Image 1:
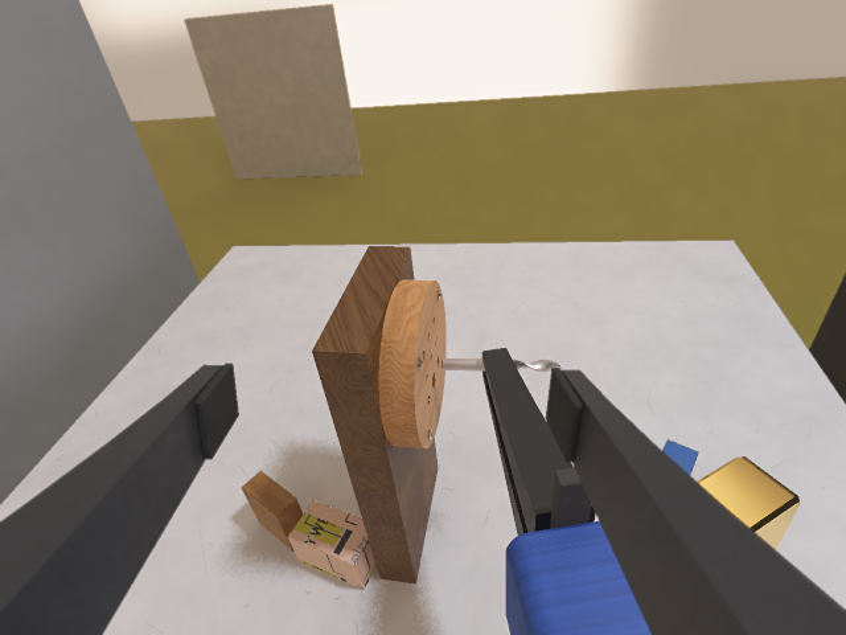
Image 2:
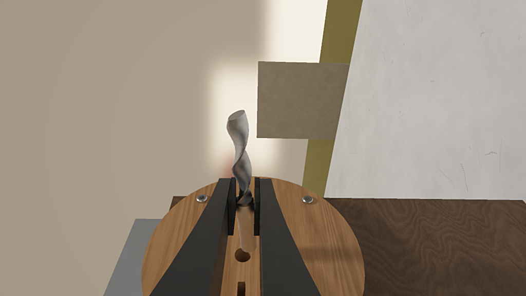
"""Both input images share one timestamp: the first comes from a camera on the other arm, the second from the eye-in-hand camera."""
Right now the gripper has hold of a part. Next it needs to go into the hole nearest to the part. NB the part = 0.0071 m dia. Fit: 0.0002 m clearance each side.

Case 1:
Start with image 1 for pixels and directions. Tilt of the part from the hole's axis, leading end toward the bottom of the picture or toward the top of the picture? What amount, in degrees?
down, 2 deg
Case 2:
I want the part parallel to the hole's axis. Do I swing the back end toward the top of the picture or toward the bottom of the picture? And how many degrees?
down, 2 deg
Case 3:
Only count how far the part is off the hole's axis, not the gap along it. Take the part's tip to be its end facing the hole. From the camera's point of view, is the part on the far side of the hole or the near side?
The far side
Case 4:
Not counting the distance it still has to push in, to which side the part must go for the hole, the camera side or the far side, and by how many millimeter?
To the camera side, 1.8 mm.
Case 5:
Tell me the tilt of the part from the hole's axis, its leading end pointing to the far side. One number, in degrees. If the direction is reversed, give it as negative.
3
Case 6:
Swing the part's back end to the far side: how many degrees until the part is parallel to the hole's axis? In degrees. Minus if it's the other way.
3
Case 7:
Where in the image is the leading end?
(442, 364)
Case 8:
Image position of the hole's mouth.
(431, 360)
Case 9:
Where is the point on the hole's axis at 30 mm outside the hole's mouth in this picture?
(482, 362)
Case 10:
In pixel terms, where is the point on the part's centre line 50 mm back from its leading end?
(529, 365)
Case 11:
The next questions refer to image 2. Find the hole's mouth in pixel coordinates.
(242, 254)
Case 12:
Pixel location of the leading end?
(248, 246)
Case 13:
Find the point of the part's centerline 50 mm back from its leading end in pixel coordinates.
(240, 158)
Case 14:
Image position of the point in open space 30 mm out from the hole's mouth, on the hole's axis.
(242, 210)
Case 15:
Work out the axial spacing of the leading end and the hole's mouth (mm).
6.5 mm
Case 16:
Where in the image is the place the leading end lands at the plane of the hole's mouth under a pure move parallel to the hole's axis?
(248, 254)
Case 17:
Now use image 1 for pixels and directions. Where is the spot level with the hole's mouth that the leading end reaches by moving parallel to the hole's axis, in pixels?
(431, 363)
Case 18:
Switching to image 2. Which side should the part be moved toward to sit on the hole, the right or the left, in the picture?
left
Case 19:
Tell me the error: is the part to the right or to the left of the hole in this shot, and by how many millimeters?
To the right, 2.7 millimeters
